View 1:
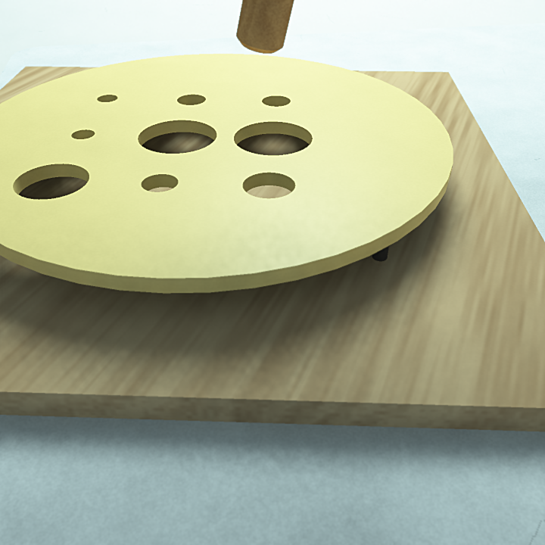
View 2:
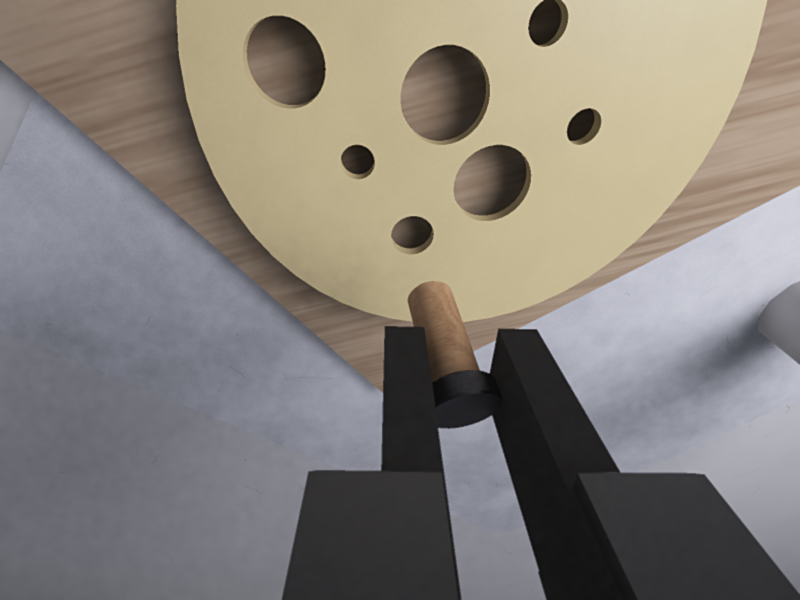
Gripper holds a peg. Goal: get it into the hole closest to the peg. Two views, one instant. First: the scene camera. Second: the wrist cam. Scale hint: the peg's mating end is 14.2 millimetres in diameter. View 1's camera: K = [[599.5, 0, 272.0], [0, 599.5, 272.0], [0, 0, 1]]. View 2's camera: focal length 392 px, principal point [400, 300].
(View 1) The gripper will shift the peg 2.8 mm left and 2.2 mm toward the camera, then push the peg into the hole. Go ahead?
No. That move goes the wrong way. Swing the peg's rear end 13 degrees left and 3 degrees away from the camera, pivoting on its tip. Shift the peg 2.8 mm right and 2.2 mm toward the camera. Then push it straight in.
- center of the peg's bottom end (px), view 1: [258, 46]
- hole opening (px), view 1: [268, 184]
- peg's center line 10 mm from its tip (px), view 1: [266, 11]
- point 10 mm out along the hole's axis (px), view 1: [268, 157]
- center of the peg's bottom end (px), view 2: [428, 293]
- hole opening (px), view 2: [412, 235]
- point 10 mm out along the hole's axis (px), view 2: [415, 248]
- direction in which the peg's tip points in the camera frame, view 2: [-0.18, -0.75, 0.64]
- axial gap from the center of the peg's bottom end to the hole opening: 44.8 mm
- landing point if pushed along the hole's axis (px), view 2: [412, 227]
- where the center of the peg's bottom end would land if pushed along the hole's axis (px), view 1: [260, 181]
